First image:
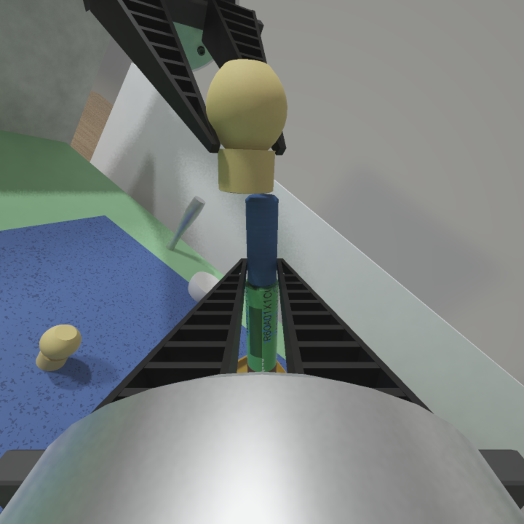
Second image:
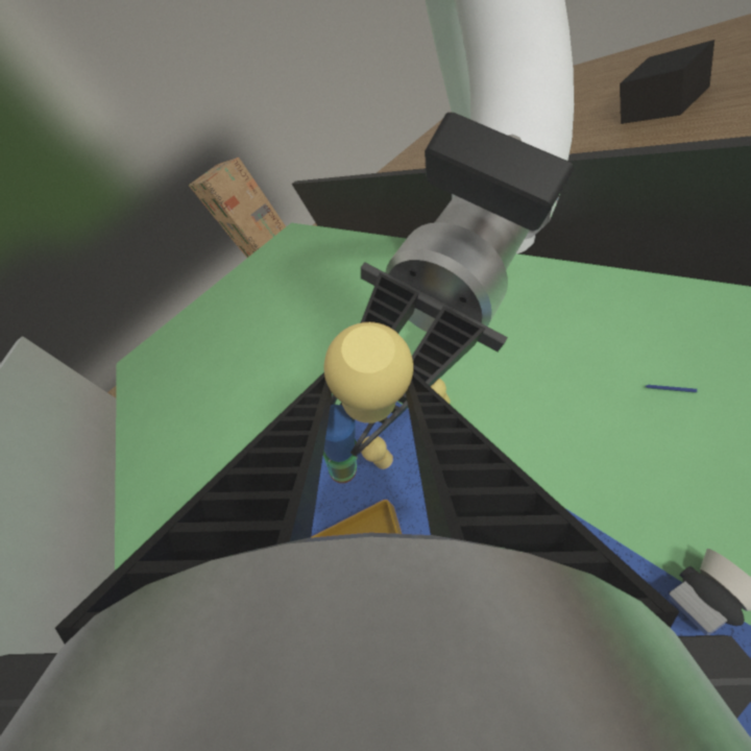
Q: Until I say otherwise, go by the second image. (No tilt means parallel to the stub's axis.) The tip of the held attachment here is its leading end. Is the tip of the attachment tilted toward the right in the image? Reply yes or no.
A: yes
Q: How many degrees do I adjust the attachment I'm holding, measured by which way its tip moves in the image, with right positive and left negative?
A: -3°
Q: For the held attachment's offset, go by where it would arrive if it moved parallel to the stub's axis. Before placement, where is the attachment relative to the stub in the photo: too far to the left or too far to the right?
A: It's too far to the right.
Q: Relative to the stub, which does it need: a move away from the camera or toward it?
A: toward
